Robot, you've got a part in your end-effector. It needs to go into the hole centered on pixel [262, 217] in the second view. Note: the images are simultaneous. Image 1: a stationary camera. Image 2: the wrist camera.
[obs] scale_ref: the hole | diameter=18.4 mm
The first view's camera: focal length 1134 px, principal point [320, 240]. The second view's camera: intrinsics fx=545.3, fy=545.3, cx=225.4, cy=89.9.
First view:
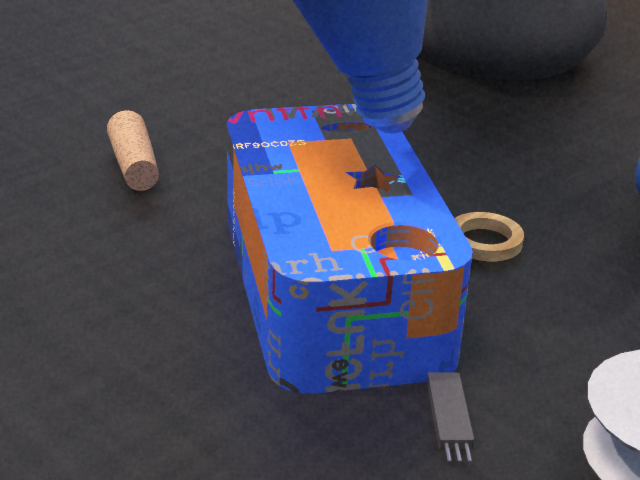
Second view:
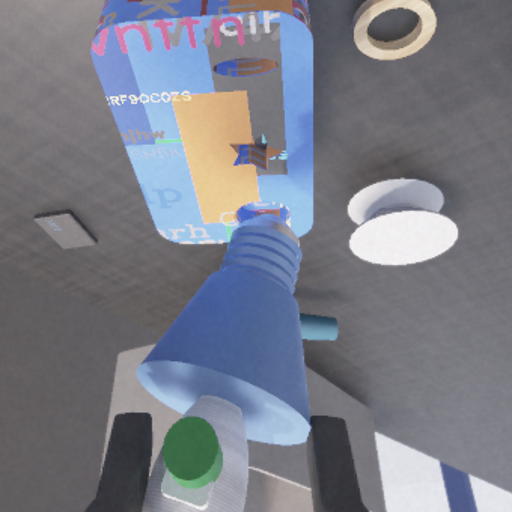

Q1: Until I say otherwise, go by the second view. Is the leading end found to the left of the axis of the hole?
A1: No
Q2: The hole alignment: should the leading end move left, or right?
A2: Left
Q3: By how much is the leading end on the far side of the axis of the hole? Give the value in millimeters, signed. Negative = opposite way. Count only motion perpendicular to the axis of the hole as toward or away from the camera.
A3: -29
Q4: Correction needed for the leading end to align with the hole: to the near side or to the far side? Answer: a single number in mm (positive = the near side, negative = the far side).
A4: -29
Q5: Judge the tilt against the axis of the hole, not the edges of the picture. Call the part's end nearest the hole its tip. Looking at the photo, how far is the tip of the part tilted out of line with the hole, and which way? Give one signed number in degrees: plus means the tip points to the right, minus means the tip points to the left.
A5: 16.0°
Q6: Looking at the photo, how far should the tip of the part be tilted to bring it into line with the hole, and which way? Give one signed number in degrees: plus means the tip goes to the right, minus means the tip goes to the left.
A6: -16.0°
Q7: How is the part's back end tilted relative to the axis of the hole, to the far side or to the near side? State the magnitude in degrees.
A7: Near side, 2.5°
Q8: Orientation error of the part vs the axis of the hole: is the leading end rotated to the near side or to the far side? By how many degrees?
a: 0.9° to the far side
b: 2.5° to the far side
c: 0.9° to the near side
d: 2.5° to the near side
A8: b
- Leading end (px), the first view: [396, 126]
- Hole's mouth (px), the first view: [404, 240]
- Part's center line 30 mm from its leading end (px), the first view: [372, 28]
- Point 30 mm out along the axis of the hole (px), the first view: [413, 140]
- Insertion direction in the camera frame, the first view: [-0.04, 0.85, 0.52]
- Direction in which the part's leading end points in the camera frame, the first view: [0.24, 0.82, 0.51]
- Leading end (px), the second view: [272, 223]
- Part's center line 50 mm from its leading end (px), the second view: [217, 417]
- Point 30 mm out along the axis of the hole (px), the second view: [265, 304]
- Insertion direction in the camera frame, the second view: [0.02, -0.71, 0.70]
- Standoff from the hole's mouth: 20 mm
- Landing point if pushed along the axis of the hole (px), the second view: [269, 165]
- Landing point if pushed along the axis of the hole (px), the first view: [391, 187]
